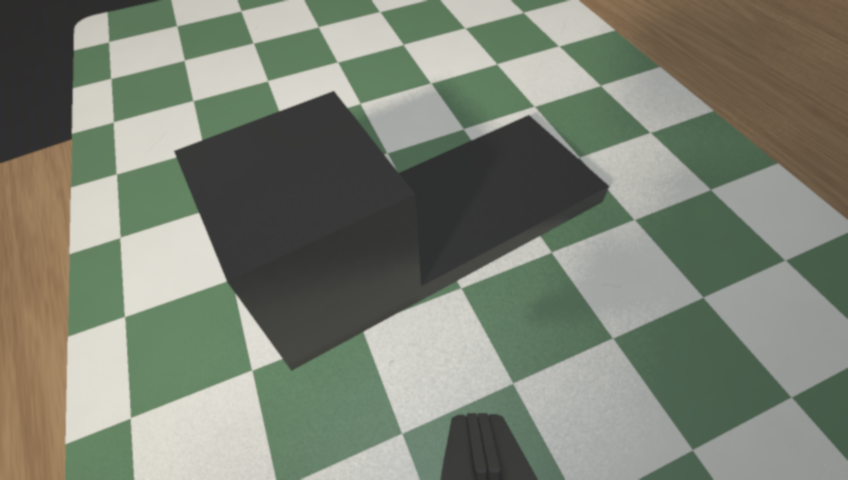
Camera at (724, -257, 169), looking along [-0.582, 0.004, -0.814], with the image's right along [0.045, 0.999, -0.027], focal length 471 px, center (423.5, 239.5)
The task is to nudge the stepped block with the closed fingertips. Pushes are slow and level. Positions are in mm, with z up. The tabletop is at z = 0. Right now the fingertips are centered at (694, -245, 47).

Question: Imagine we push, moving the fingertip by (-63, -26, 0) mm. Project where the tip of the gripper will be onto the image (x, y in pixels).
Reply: (375, 226)

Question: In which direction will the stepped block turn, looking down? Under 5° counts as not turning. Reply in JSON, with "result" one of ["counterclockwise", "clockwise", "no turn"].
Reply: {"result": "no turn"}
